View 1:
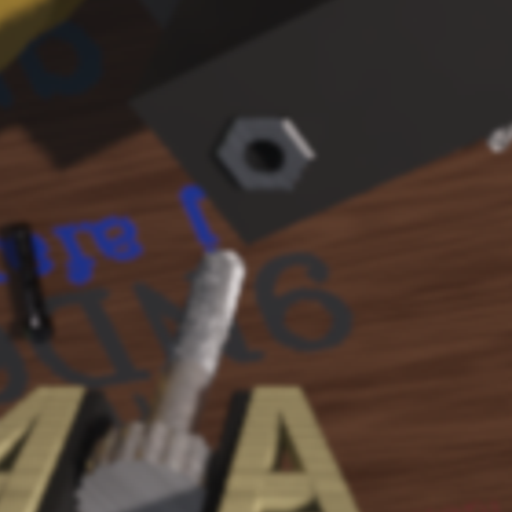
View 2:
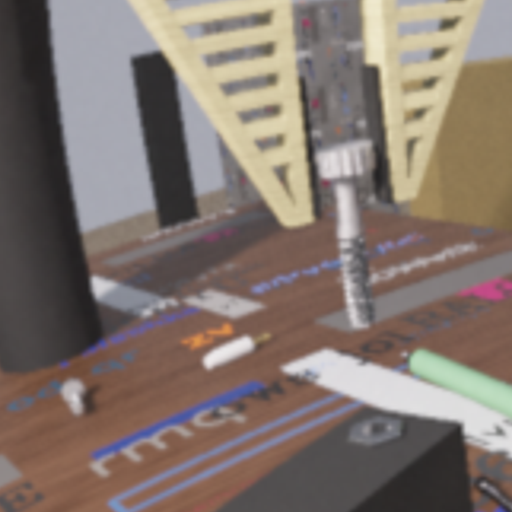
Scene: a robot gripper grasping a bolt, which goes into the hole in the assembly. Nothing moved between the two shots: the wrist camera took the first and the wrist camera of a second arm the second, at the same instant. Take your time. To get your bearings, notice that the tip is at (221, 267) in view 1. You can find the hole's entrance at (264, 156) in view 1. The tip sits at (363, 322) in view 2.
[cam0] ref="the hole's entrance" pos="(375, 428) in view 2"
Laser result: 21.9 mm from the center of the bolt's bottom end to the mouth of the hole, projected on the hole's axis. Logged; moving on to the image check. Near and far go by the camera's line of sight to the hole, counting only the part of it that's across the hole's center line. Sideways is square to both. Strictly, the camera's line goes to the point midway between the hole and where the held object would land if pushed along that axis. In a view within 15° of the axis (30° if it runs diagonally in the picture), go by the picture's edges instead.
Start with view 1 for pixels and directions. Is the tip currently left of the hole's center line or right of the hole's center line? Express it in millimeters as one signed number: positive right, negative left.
-0.9

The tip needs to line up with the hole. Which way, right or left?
right

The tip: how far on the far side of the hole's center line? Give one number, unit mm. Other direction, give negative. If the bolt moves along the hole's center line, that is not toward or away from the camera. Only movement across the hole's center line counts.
0.4

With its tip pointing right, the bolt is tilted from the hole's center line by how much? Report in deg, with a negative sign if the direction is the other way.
0

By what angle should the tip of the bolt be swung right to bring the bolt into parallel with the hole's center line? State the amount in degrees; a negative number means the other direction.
0
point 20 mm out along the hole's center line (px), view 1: (233, 256)
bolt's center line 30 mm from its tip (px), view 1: (155, 476)
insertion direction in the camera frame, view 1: [0.00, -0.55, 0.84]
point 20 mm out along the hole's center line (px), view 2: (360, 333)
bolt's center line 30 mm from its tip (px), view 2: (342, 167)
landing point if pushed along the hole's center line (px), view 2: (380, 427)
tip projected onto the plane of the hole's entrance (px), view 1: (255, 157)

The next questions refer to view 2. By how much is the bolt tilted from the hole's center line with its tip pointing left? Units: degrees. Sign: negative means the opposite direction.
0
